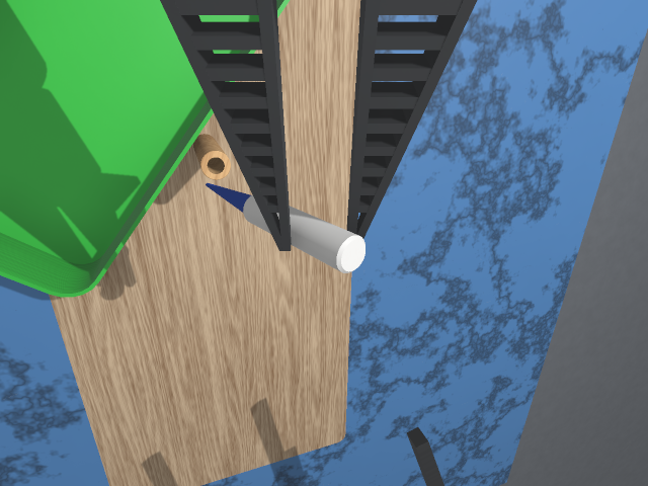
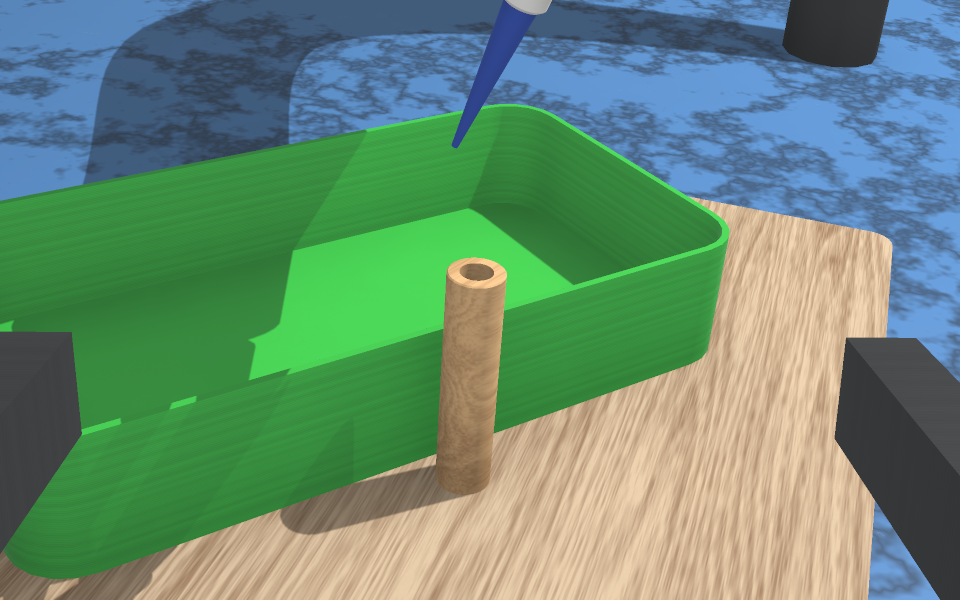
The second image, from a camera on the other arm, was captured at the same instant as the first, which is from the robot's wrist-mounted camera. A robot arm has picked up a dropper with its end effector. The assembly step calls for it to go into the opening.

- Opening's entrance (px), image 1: (216, 165)
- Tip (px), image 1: (207, 184)
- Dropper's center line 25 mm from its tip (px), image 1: (232, 197)
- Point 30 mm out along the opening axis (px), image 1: (222, 177)
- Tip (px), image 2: (454, 146)
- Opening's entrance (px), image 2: (476, 271)
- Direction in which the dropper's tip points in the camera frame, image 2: [-0.38, 0.72, 0.58]
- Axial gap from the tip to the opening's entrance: 36.8 mm
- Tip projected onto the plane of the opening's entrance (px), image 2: (447, 267)
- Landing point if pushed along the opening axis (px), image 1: (201, 168)
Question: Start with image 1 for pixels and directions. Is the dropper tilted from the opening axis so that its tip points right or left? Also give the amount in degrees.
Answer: 20.4° left
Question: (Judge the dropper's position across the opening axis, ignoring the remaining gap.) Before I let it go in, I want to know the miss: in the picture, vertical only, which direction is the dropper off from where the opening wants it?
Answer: Down
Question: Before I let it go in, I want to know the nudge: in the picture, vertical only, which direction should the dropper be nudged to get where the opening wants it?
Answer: Up
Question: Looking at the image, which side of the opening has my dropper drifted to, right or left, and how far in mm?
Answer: Left, 8.0 mm
